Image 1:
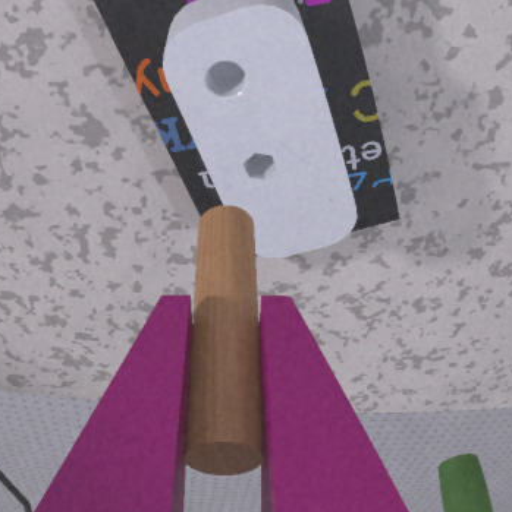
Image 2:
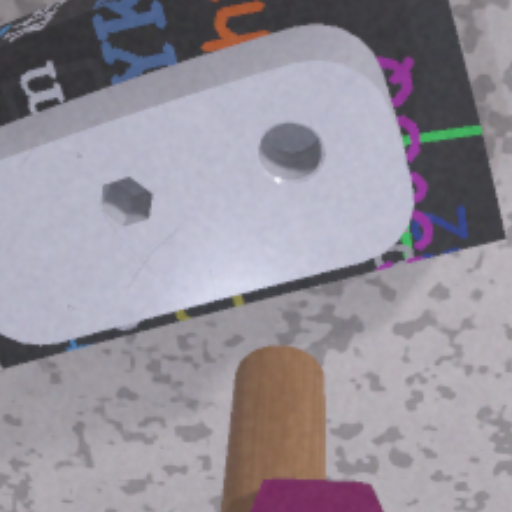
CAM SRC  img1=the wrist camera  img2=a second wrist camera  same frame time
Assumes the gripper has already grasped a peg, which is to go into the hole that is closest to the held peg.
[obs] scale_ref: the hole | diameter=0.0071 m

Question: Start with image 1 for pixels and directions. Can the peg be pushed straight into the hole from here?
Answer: Yes. It's lined up and straight, so guide it straight in.
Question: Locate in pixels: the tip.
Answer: (226, 226)
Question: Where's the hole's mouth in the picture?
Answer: (225, 80)
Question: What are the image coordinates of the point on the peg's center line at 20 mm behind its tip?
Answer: (225, 359)
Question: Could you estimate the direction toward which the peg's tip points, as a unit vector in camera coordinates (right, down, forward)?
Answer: [0.05, -0.63, 0.77]
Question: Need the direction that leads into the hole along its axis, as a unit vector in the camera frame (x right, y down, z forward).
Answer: [0.05, -0.63, 0.77]
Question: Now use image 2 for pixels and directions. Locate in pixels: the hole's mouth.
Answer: (290, 153)
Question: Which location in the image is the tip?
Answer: (279, 381)
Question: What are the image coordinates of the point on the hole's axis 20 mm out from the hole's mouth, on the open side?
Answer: (286, 243)
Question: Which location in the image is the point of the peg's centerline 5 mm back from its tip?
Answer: (277, 425)
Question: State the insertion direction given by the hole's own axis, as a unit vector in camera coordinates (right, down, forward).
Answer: [0.05, -0.63, 0.77]
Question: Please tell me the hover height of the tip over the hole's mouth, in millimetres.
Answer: 40.3
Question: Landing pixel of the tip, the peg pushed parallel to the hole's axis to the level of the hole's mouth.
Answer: (289, 153)
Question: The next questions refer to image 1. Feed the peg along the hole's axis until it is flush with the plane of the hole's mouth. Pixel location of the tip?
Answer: (226, 80)
